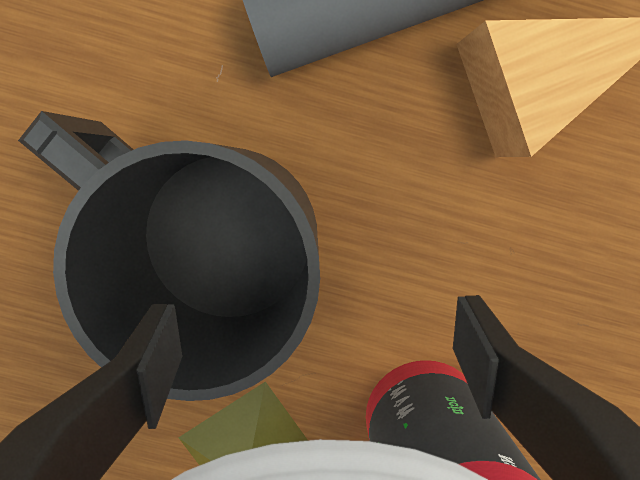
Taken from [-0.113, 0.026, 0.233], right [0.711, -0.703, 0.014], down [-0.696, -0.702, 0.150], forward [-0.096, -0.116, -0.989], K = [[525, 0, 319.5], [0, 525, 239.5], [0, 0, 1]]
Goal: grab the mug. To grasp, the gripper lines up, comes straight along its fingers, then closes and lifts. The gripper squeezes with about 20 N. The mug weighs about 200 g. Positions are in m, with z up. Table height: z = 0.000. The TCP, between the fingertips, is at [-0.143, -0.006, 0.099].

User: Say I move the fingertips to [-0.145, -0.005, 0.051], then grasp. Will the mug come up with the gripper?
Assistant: Yes.
